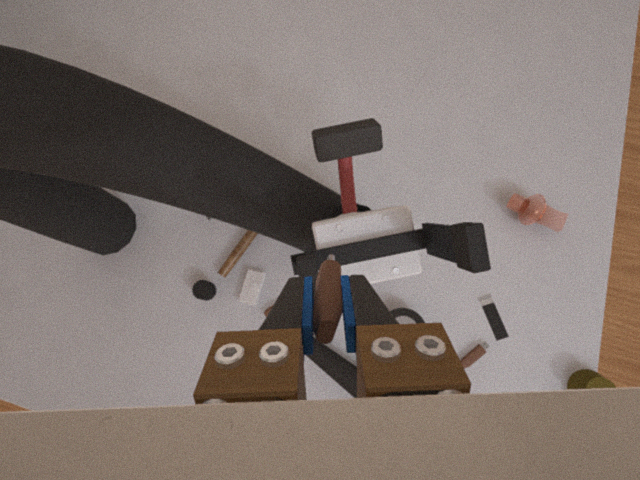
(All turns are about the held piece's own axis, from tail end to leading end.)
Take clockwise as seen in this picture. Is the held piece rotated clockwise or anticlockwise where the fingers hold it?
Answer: Clockwise
